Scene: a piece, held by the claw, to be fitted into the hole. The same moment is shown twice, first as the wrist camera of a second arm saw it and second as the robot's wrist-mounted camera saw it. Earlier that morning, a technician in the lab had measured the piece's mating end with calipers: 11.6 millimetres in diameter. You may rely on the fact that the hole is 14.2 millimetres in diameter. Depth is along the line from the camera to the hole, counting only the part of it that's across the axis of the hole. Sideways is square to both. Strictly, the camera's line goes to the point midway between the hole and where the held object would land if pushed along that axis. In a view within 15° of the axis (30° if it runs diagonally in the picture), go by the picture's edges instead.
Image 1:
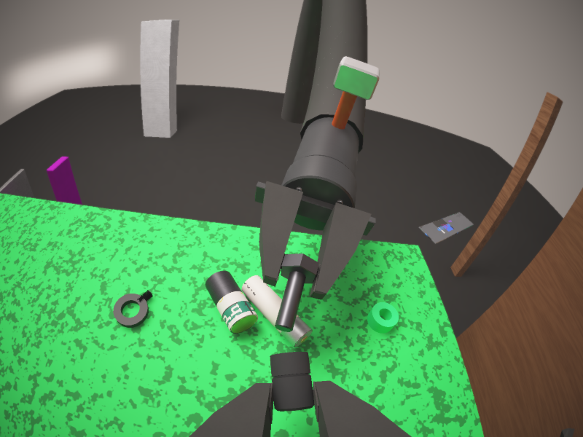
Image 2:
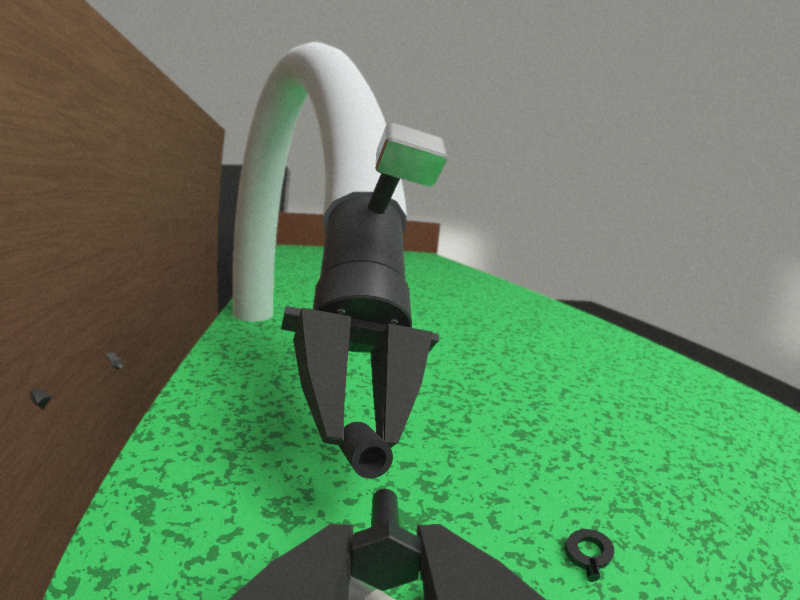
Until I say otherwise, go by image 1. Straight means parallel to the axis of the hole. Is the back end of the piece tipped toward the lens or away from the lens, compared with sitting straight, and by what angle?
Away from the lens, 4°
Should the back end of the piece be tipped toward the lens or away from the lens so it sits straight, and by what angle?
Toward the lens, 4°
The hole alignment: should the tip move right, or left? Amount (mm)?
right, 1.8 mm
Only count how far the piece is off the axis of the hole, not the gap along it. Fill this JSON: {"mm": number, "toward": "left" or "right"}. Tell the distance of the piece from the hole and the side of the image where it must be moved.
{"mm": 1.8, "toward": "right"}
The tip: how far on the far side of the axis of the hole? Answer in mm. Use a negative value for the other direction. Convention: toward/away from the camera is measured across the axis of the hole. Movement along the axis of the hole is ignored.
12.5
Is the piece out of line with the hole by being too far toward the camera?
No
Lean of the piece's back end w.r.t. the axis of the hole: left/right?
right
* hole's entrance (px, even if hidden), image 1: (289, 354)
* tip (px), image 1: (283, 329)
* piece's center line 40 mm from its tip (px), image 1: (297, 274)
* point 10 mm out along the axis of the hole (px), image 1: (287, 337)
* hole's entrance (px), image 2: (372, 459)
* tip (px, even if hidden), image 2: (384, 498)
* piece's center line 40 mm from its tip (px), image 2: (385, 549)
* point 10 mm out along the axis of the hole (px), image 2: (379, 467)
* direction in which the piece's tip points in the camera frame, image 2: [-0.05, -0.01, 1.00]
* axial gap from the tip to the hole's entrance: 18.2 mm
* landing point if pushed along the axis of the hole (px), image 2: (372, 481)
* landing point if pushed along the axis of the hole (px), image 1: (286, 357)
